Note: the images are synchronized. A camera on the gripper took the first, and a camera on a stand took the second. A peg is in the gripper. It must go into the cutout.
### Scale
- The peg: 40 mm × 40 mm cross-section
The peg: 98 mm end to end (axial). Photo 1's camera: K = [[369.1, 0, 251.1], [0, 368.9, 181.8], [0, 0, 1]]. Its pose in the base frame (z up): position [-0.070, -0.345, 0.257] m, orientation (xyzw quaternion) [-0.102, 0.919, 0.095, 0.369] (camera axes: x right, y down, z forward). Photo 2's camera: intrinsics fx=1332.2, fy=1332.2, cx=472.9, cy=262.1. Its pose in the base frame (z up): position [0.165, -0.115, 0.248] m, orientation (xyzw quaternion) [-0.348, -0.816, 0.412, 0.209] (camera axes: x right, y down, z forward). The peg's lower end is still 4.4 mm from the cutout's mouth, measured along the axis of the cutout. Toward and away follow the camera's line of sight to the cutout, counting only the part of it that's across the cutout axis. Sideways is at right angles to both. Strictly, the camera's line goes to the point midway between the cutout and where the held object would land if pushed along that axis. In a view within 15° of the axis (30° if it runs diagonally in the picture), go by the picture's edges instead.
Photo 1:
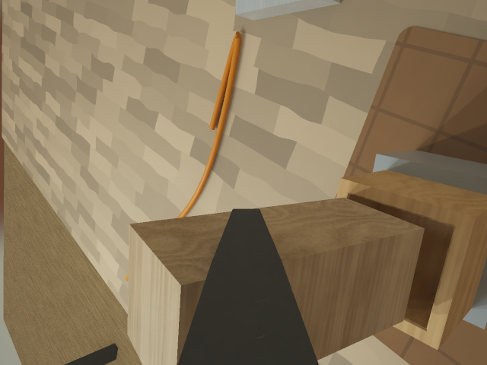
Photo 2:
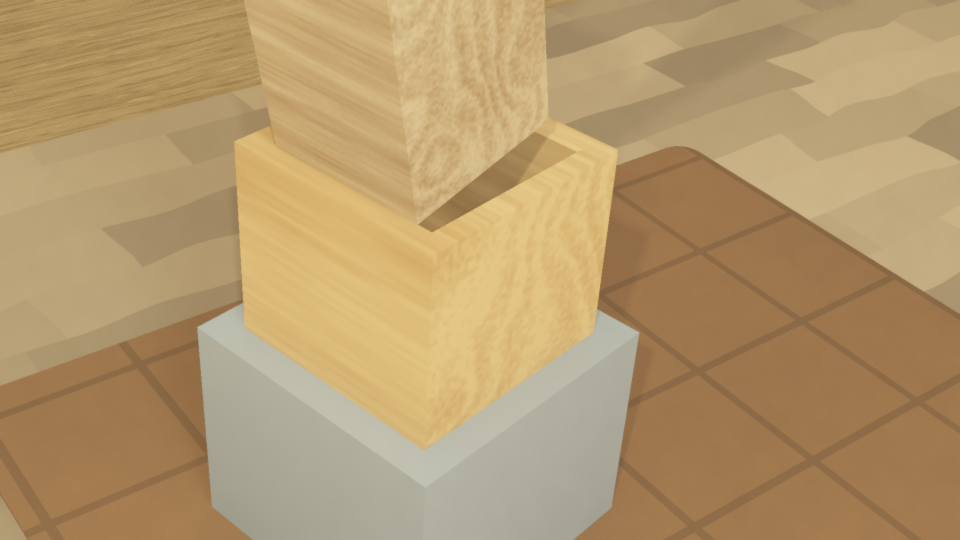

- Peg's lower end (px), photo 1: (371, 255)
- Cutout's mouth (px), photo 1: (385, 257)
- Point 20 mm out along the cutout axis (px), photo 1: (363, 270)
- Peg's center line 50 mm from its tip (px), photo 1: (281, 279)
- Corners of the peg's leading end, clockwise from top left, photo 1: (344, 197), (424, 228), (403, 321), (331, 275)
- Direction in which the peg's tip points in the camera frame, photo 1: [0.83, -0.06, 0.56]
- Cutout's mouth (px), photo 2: (428, 145)
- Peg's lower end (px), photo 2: (412, 133)
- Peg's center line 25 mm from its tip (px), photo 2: (399, 31)
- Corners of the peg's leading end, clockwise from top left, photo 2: (276, 146), (408, 53), (548, 120), (417, 225)
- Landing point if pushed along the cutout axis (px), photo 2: (411, 151)
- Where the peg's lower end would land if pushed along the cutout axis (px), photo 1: (376, 252)
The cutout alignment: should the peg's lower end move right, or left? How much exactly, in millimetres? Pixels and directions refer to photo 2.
Right, 3.4 mm
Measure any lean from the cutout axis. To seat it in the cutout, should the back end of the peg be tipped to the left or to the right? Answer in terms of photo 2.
right
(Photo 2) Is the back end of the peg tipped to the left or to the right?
left
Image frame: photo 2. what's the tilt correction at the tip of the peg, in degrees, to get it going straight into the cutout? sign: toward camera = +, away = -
+9°
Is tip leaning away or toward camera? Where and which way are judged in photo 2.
away
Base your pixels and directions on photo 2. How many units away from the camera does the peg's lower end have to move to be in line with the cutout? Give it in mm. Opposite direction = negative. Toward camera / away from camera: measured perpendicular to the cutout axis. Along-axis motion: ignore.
2.7
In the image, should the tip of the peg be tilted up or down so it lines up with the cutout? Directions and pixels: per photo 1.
up
